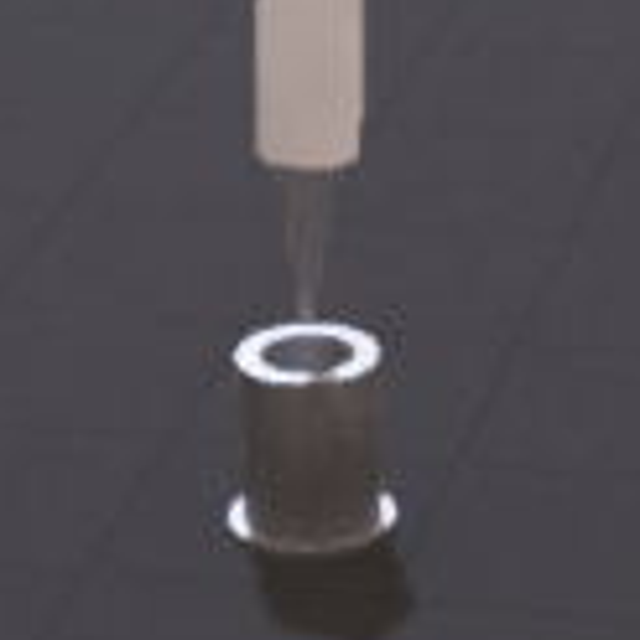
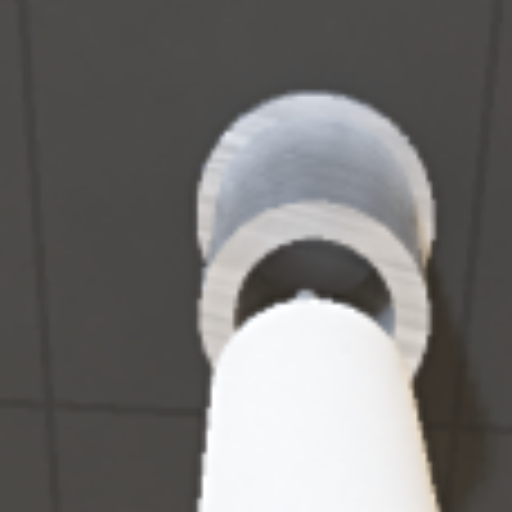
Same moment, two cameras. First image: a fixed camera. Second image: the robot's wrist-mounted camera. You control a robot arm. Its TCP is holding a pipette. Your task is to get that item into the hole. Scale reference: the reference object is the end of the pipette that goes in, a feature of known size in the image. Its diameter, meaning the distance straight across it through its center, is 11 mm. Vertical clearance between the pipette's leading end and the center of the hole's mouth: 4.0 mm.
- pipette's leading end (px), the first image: (306, 322)
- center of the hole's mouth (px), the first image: (307, 353)
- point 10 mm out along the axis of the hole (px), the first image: (305, 296)
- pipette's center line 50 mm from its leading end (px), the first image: (310, 21)
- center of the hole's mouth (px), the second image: (314, 321)
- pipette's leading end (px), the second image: (306, 302)
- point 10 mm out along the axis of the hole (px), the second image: (314, 362)
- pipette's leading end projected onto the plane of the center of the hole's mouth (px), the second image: (306, 287)
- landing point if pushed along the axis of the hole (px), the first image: (306, 344)
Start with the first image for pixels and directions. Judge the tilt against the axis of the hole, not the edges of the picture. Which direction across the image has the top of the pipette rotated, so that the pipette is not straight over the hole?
Right
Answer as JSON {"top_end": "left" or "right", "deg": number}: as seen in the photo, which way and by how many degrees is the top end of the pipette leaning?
{"top_end": "right", "deg": 2.5}
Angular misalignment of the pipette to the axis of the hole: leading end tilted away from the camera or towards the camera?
towards
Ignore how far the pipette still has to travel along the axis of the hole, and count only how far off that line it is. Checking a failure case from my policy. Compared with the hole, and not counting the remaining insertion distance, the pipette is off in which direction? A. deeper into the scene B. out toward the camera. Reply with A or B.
A
